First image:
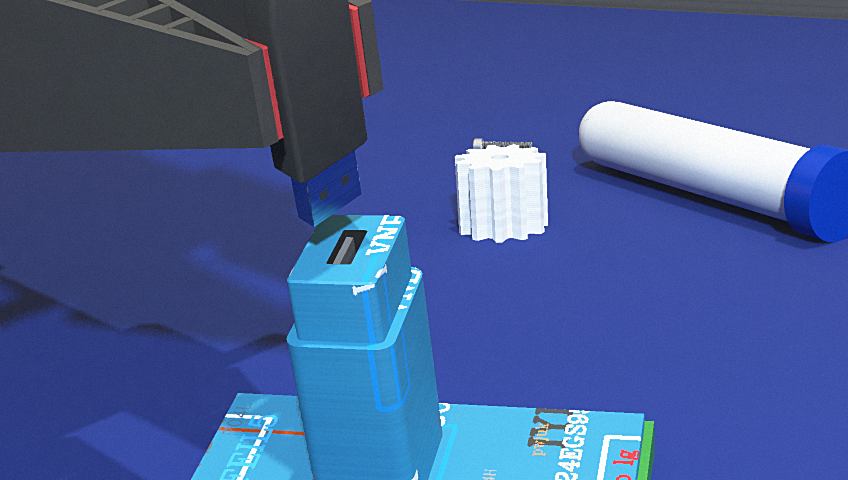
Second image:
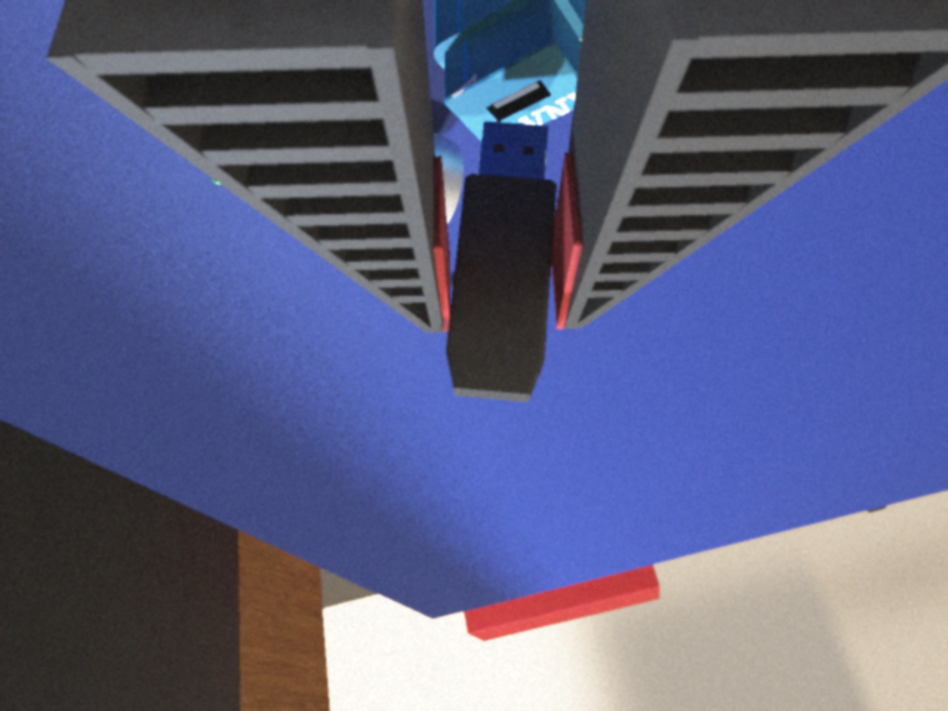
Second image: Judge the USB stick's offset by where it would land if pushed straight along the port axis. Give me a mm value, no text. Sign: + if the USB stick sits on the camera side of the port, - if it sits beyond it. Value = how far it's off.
1.9
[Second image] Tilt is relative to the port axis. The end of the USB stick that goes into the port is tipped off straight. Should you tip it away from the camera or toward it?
away
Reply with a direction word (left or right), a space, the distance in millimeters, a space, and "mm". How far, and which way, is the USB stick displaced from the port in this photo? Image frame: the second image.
left 0.9 mm
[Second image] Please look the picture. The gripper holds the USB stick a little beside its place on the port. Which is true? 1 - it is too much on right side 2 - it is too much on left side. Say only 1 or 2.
2
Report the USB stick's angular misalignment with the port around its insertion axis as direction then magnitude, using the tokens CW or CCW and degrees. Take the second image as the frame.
CW 33
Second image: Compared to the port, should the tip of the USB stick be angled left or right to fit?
Left.
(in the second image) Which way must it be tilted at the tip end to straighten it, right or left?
left
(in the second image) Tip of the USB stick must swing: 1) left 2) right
1
